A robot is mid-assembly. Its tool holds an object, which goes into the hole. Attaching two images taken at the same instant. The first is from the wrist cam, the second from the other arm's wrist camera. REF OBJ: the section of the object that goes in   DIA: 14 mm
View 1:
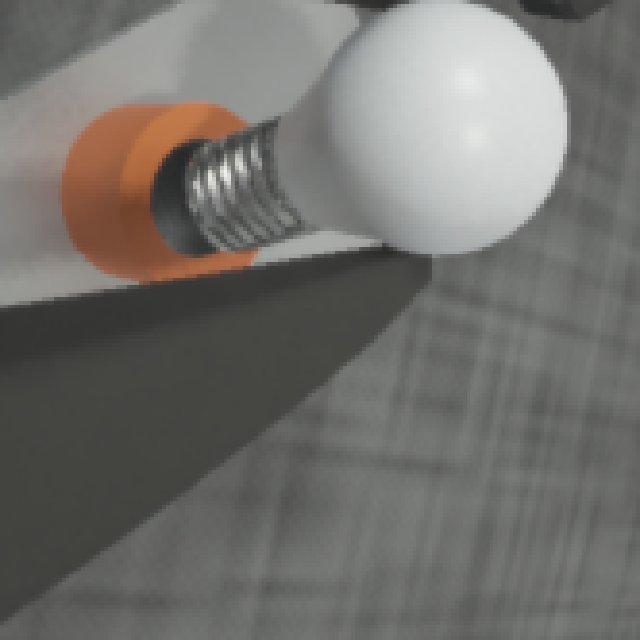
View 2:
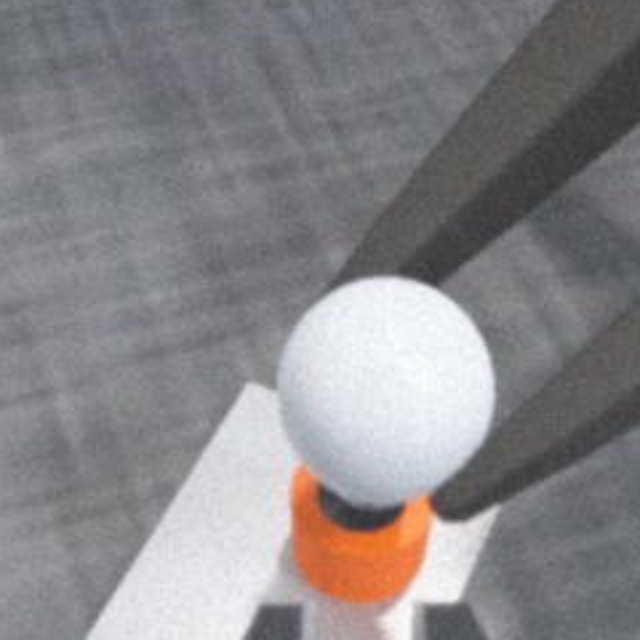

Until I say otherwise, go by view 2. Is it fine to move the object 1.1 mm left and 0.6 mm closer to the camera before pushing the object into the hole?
No. Swing the object's back end 20° farther from the camera, pivoting on its leading end. Then make that move, and slide it straight in.
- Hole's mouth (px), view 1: [200, 197]
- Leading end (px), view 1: [223, 198]
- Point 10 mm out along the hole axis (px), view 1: [250, 202]
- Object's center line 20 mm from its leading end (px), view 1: [359, 153]
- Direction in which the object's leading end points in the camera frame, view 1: [-0.84, 0.28, 0.47]
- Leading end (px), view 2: [371, 467]
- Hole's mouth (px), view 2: [362, 494]
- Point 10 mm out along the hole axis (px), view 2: [365, 454]
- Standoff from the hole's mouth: 6.4 mm
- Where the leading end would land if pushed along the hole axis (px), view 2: [369, 491]
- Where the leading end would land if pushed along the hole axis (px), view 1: [192, 196]
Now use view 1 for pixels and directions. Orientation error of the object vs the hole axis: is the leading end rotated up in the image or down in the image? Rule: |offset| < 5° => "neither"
Down
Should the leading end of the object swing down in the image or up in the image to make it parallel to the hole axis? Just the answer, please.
Up
